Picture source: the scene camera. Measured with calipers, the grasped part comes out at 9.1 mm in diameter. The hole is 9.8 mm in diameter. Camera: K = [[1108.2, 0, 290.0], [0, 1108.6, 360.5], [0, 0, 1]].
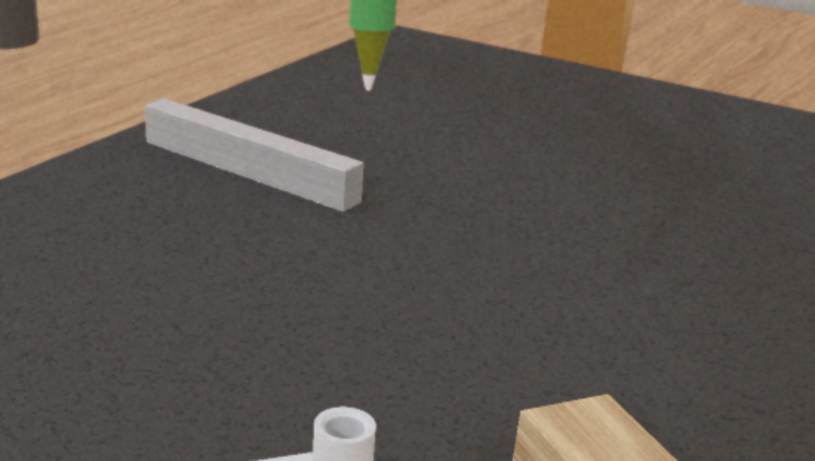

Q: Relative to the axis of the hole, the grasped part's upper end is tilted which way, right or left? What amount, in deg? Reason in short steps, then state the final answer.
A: Bottom at [368, 89]
10 mm back along its center line: [371, 39]
If it were straight, that would be at [371, 39]
The difference has a component of 0.0 px right
At about 5.07 px/mm, that's 0.0 / 5.07 = 0.0 mm
Its upper end leans asin(0.0 / 10) = 0° that way
Answer: 0 deg
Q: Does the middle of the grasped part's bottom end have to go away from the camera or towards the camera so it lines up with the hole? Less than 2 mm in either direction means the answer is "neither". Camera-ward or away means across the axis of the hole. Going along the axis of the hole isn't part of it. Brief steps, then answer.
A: Bottom at [368, 89], hole at [345, 424]
Gap along the axis ≈ 83.7 mm
Pushed straight in, it lands at [348, 426]
Its miss has a component of 2.0 px towards the camera
Scale that way ≈ 2.39 px/mm
Offset = 2.0 / 2.39 = 0.8 mm
Answer: neither
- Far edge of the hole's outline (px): [345, 413]
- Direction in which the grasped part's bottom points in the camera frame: [-0.02, 0.87, 0.50]
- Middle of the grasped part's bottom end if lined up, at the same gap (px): [364, 87]
